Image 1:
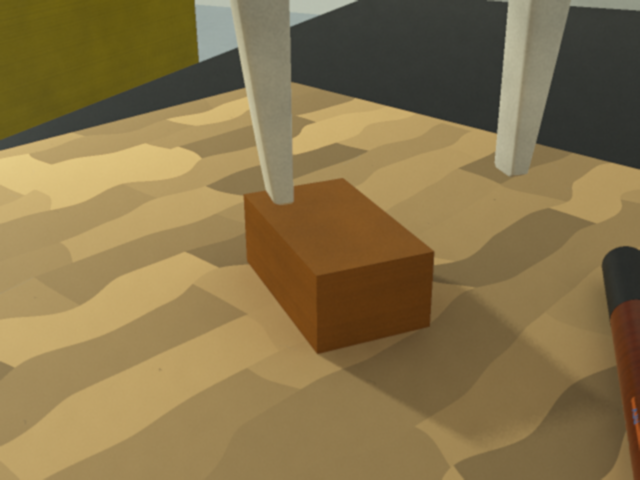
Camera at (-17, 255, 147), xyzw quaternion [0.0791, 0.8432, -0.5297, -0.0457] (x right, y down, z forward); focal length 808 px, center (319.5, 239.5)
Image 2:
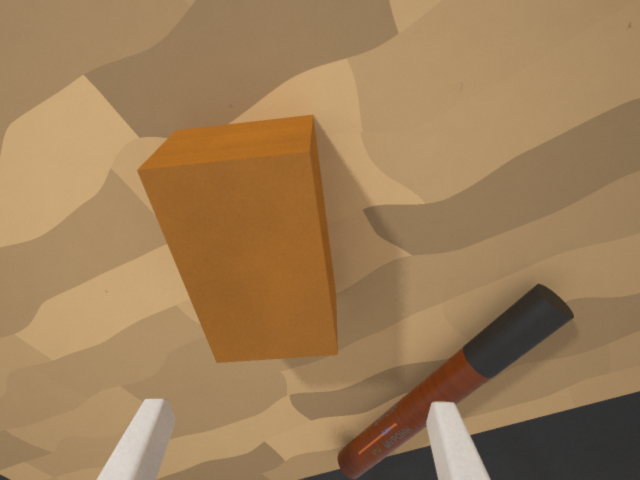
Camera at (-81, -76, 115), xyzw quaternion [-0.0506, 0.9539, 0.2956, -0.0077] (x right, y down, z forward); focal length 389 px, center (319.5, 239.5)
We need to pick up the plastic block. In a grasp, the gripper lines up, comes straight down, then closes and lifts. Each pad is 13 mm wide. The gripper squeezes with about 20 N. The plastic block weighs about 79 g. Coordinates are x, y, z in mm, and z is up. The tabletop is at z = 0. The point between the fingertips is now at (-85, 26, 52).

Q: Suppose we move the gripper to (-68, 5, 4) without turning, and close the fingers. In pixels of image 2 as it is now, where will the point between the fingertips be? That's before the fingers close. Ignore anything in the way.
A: (264, 247)

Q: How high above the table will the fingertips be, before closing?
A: 4 mm

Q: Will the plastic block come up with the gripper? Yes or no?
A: Yes

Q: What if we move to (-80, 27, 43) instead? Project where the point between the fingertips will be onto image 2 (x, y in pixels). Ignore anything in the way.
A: (284, 385)

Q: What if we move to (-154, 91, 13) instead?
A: (444, 423)

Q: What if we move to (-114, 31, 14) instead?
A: (383, 328)

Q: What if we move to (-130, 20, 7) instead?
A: (430, 298)

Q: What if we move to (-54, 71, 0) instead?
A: (231, 356)

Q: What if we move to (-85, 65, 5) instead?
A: (300, 362)

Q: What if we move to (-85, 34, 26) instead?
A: (302, 356)
